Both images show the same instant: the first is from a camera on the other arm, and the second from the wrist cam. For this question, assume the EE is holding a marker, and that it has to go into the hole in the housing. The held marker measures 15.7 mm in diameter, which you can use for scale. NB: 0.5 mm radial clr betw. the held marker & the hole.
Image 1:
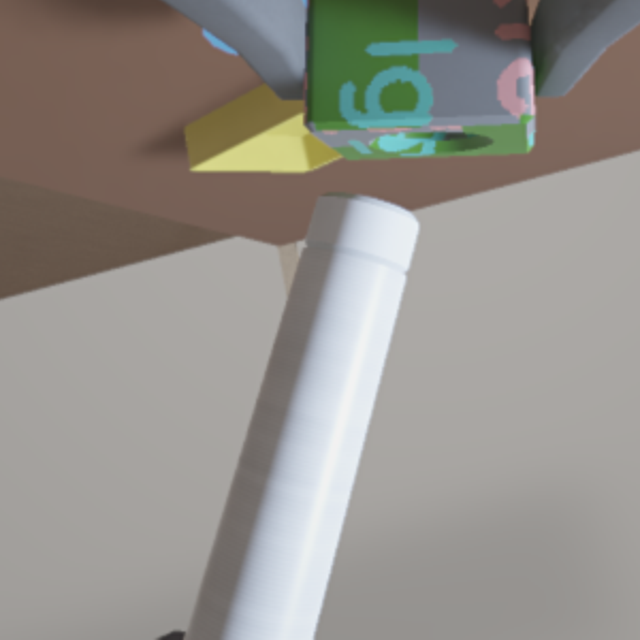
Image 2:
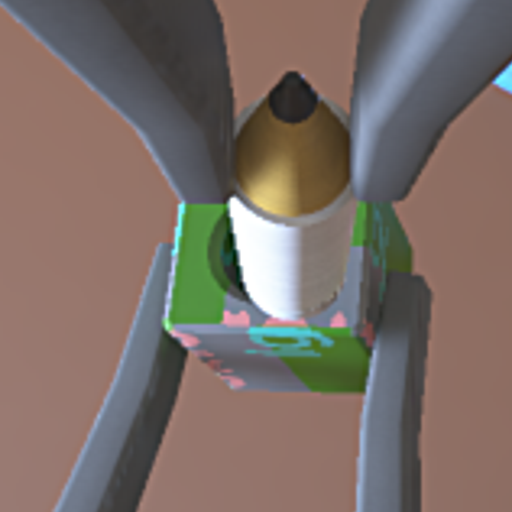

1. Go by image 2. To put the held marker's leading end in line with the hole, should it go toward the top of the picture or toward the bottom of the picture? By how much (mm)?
Up, 8.9 mm

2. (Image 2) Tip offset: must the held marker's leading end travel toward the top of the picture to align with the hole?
Yes

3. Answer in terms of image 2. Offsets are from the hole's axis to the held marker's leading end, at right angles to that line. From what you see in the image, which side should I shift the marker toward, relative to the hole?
The left

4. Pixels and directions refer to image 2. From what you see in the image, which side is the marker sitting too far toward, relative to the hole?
The right

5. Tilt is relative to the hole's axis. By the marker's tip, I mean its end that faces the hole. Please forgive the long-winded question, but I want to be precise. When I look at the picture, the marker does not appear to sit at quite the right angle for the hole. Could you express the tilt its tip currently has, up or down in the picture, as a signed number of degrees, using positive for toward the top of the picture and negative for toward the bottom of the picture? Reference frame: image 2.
+8°
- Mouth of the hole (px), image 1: [431, 143]
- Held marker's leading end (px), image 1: [369, 206]
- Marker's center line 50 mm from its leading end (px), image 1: [265, 577]
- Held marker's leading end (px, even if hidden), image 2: [294, 270]
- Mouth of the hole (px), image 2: [265, 245]
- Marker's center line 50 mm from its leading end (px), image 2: [293, 184]
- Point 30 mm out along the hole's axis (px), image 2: [211, 173]
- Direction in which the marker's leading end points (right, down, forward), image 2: [-0.02, 0.32, 0.95]
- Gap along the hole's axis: 10.6 mm
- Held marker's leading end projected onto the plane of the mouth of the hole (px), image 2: [311, 292]
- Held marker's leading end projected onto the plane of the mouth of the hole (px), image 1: [369, 136]

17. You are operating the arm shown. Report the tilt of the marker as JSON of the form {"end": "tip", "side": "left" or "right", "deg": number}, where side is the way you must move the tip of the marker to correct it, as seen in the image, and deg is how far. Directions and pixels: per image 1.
{"end": "tip", "side": "left", "deg": 16}

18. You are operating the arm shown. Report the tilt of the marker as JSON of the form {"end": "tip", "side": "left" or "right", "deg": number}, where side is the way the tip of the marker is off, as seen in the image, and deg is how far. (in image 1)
{"end": "tip", "side": "right", "deg": 16}

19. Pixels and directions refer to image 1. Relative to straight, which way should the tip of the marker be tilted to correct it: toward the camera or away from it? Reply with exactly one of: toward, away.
toward

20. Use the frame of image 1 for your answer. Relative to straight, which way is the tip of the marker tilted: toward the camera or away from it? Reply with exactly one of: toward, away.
away
